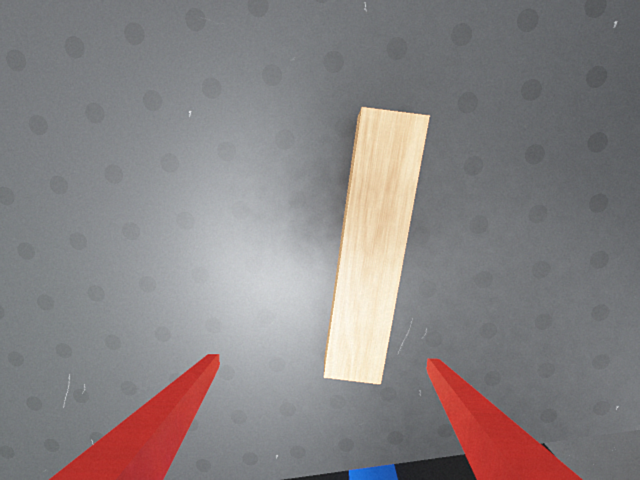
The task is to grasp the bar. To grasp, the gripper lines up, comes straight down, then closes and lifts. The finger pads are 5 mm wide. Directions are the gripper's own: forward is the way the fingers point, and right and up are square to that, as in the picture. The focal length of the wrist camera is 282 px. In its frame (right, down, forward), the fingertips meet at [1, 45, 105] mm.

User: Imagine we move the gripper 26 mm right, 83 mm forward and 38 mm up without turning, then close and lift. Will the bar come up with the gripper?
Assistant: Yes.
